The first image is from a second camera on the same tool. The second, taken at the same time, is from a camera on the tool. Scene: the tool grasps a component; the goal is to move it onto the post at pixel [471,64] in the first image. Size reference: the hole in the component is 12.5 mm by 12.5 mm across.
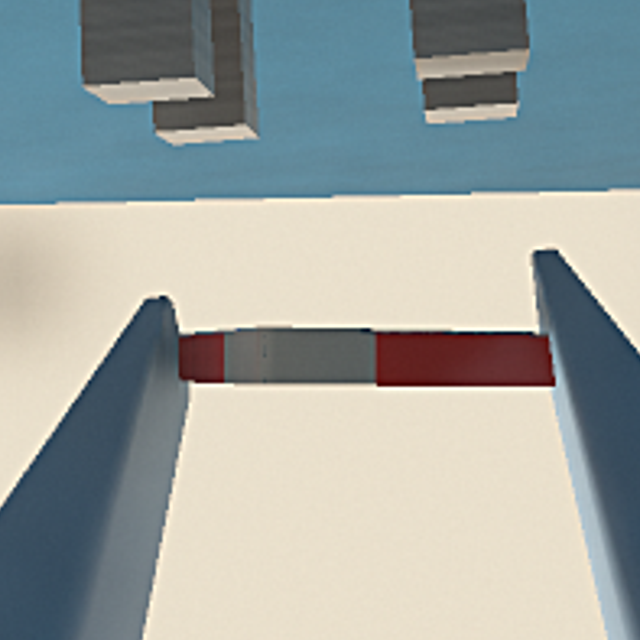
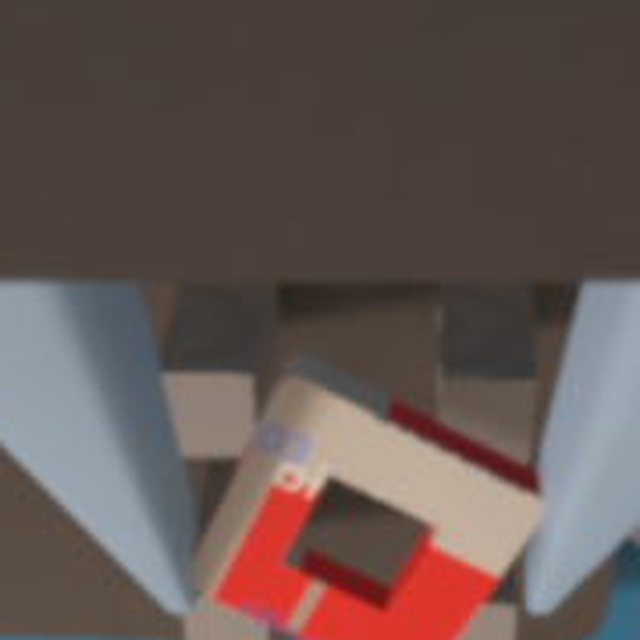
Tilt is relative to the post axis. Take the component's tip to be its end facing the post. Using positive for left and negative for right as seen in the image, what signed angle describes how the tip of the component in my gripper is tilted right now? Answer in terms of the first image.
-4°

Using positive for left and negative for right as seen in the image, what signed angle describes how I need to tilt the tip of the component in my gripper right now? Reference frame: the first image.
4°

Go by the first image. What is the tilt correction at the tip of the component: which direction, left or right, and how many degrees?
Left, 4°

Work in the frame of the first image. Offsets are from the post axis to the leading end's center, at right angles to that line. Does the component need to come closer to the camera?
No.

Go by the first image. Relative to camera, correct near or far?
Far

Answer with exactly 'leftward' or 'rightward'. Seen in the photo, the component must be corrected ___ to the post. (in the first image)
rightward

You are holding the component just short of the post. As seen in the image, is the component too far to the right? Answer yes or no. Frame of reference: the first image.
No
